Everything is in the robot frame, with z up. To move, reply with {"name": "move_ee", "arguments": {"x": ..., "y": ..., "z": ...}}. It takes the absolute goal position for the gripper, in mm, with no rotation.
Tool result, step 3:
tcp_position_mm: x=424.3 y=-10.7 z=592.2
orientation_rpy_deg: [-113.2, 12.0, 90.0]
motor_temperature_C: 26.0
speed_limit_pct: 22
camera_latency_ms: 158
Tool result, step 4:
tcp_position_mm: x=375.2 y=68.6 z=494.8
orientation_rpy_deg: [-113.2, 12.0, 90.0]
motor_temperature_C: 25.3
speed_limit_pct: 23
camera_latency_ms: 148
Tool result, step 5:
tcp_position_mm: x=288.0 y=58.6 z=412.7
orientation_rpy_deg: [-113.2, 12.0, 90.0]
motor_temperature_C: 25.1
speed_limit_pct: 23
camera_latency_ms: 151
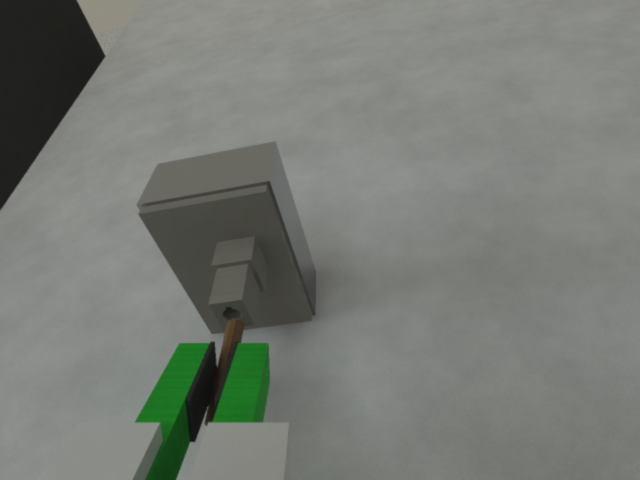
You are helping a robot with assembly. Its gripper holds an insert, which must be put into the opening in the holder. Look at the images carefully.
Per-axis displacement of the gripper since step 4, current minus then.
x=-87.2 y=-10.0 z=-82.1
